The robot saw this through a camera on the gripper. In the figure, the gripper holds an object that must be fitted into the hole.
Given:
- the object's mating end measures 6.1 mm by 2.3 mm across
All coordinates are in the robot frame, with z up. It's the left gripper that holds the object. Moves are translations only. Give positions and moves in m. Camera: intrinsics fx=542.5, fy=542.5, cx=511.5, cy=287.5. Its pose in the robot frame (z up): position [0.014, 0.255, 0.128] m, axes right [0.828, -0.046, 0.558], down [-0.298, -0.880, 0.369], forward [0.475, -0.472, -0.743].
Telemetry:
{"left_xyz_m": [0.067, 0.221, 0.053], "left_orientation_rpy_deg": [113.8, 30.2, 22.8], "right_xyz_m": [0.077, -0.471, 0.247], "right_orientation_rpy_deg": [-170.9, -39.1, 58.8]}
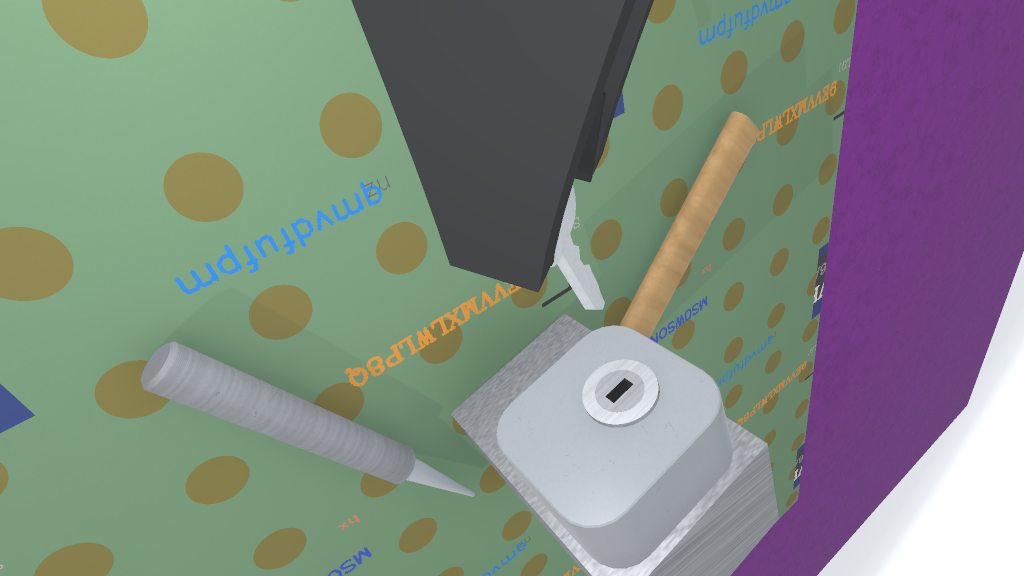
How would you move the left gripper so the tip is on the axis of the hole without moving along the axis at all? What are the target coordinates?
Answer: [0.064, 0.220, 0.054]

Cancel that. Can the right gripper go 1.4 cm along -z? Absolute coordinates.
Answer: [0.077, -0.471, 0.233]

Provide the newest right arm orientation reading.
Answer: [-170.9, -39.1, 58.8]
